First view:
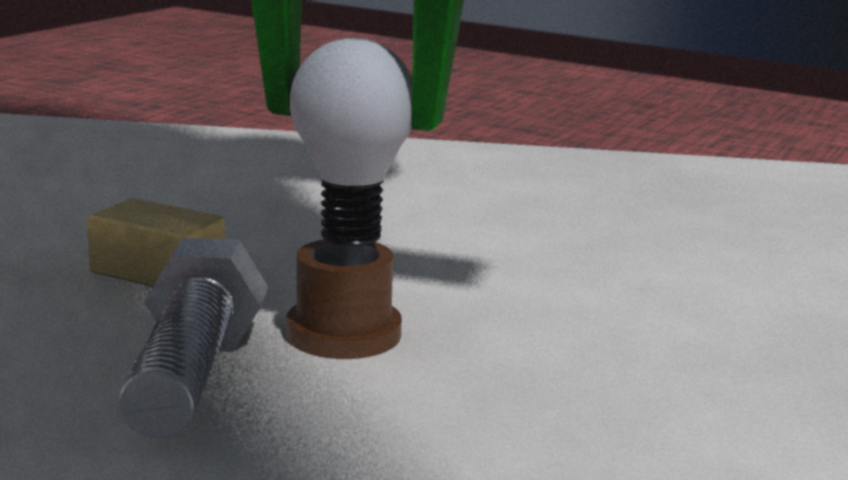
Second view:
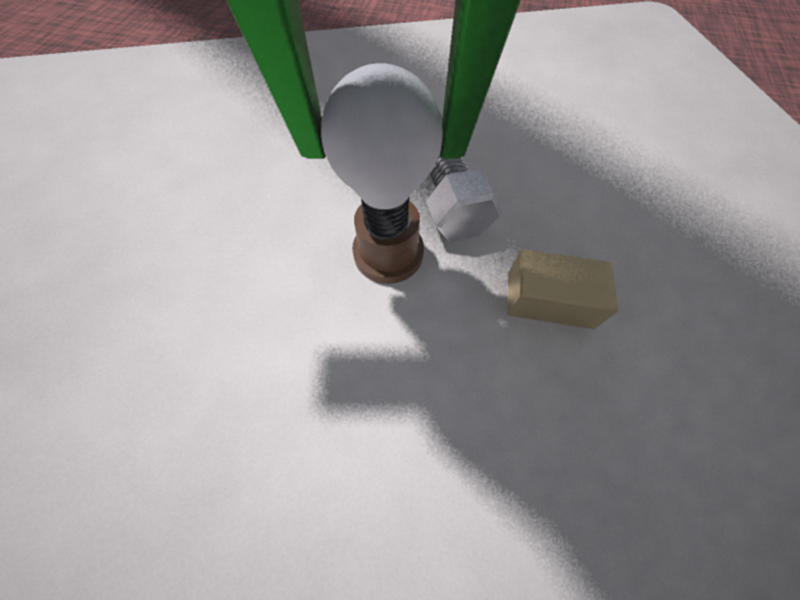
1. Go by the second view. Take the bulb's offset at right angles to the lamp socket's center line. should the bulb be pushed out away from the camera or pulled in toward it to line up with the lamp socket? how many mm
pushed out away from the camera, 3.3 mm
